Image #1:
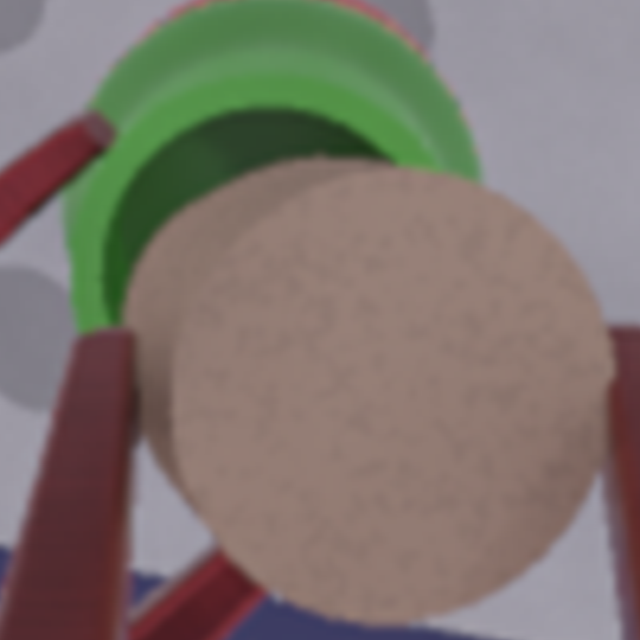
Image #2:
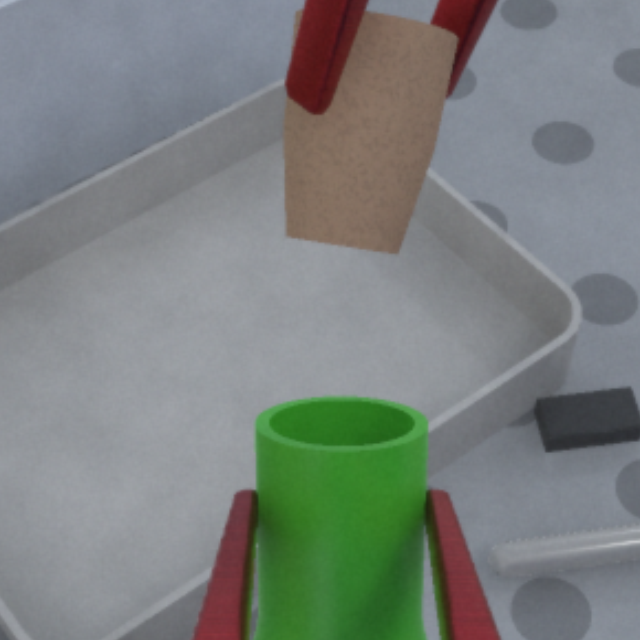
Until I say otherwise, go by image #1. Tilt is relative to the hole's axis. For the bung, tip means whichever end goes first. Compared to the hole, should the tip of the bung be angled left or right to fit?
Right.

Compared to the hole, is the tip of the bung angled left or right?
Left.

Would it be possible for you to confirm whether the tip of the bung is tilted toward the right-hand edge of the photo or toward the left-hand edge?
It is tilted toward the left-hand edge.
